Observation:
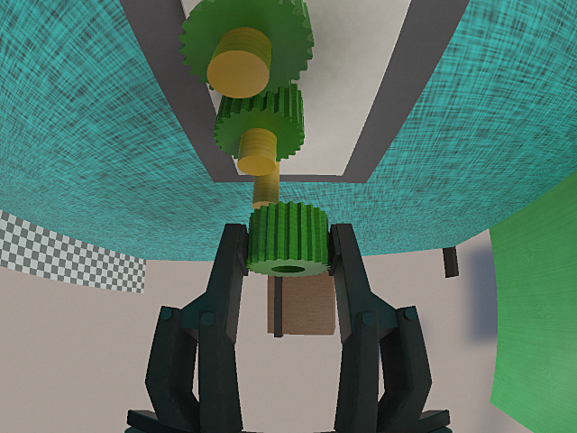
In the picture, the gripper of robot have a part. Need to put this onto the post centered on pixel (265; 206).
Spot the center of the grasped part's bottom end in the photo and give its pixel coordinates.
[288, 220]

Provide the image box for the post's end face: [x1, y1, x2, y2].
[252, 201, 279, 211]

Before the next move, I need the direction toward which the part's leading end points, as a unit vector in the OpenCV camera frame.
[0.01, -0.90, 0.43]

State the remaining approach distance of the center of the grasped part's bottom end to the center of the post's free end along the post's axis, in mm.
11 mm

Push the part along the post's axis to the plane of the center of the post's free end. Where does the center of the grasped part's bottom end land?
[288, 197]

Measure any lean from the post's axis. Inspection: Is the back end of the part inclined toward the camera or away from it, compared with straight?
The back end is inclined 6° toward the camera.

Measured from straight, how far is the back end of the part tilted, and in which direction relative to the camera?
6°, toward the camera

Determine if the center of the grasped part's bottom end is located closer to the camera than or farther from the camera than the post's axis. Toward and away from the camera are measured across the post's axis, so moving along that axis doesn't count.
Closer

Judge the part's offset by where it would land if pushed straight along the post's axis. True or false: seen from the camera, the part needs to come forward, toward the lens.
False

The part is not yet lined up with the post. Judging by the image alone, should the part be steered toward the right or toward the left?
Toward the left

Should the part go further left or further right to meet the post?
left
